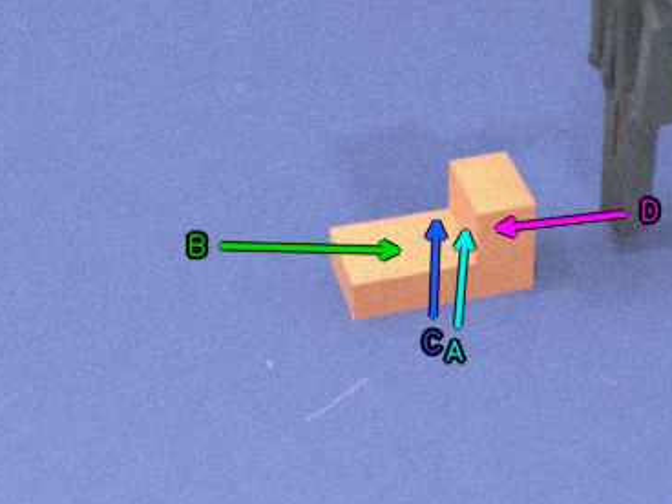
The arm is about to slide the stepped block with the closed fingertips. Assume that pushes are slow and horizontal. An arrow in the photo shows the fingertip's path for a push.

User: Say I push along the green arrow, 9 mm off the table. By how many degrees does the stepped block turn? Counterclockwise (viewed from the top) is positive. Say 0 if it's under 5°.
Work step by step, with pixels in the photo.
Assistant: The push goes from (221, 246) to (396, 250).
In the photo, it goes mostly right.
The center of mass is at (449, 242). Projected to the push's height, it's at (449, 254).
The push's line passes through the center of mass.
Pushing right, through the center of mass, slides it with almost no turn.
Answer: 0
